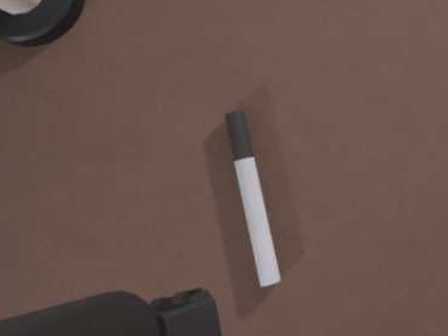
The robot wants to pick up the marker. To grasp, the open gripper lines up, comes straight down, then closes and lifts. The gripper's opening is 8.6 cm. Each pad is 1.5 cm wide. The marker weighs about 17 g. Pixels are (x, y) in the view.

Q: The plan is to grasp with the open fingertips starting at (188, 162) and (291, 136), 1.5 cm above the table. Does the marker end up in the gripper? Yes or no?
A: No
